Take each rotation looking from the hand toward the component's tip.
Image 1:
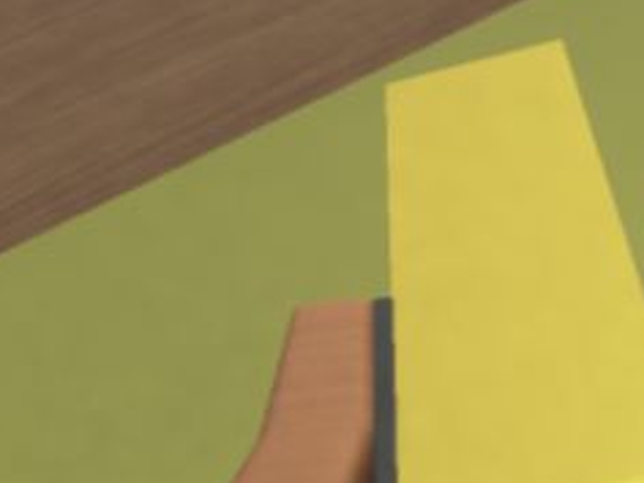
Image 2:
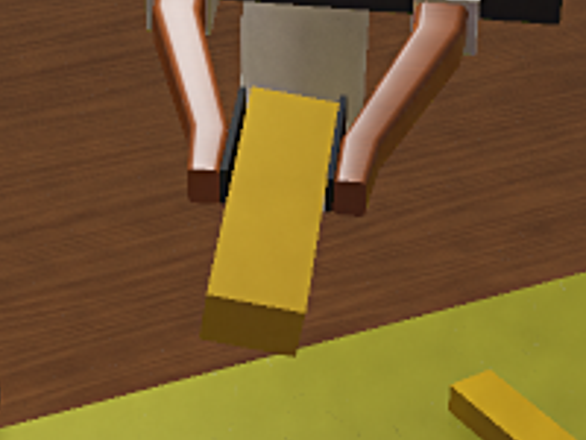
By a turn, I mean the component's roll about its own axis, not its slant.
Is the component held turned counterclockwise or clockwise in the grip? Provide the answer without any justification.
counterclockwise

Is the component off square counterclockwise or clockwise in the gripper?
counterclockwise
